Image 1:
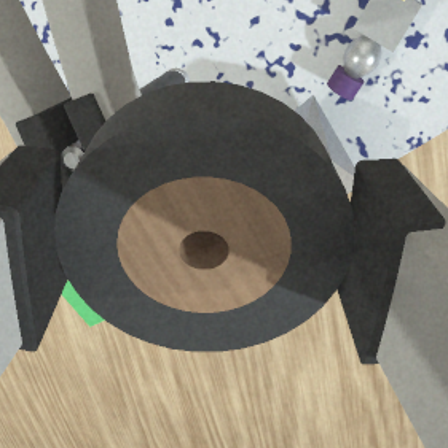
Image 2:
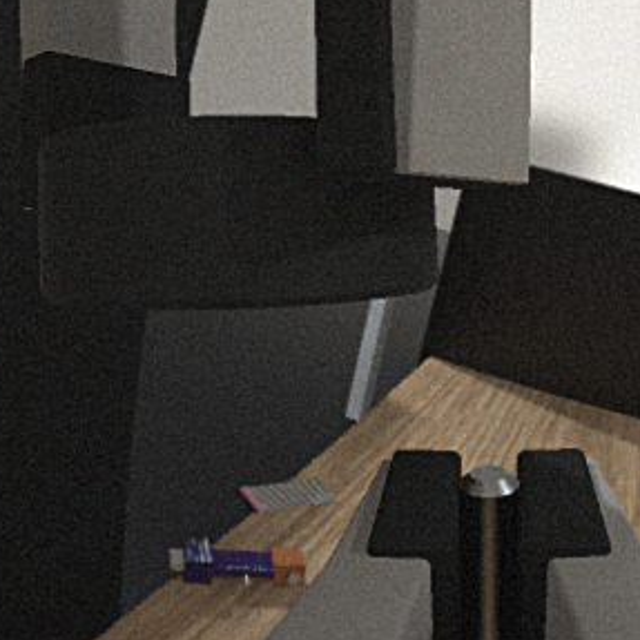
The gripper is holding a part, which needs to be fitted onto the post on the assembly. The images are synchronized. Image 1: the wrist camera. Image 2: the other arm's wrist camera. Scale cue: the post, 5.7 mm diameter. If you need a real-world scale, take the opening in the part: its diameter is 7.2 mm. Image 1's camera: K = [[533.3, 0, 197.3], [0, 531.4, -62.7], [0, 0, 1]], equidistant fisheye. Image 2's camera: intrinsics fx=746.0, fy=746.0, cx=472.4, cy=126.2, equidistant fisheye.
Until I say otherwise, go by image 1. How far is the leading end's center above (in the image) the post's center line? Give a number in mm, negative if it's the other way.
-0.5

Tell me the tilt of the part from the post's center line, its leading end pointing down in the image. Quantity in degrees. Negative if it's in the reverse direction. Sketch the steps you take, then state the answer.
Leading end at (206, 199)
10 mm back along its center line: (204, 229)
If it were straight, that would be at (197, 222)
The difference has a component of 7.4 px down in the image
At about 5.61 px/mm, that's 7.4 / 5.61 = 1.3 mm
Its back end leans asin(1.3 / 10) = 7° that way, so its leading end points up in the image
Answer: -7

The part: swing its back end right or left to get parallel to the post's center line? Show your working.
Leading end at (206, 199)
10 mm back along its center line: (204, 229)
If it were straight, that would be at (197, 222)
The difference has a component of 7.5 px right
At about 6.44 px/mm, that's 7.5 / 6.44 = 1.2 mm
Its back end leans asin(1.2 / 10) = 7° that way, so its leading end points left
Answer: Left
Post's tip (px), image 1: (71, 160)
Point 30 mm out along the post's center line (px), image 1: (2, 210)
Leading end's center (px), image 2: (240, 293)
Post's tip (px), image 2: (488, 473)
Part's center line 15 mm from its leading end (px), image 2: (235, 159)
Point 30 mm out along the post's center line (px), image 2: (487, 157)
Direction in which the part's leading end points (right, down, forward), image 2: [0.06, 0.99, -0.15]
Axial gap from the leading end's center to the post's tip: 14.1 mm
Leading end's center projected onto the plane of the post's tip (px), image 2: (249, 411)
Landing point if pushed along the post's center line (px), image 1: (215, 174)

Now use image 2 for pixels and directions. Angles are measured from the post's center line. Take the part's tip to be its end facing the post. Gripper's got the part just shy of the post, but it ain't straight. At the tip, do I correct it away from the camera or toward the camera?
Away

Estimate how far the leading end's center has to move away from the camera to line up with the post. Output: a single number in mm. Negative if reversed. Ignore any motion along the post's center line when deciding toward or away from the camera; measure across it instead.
-17.8

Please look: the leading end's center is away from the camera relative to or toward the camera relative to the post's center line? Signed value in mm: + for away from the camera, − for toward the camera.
17.8
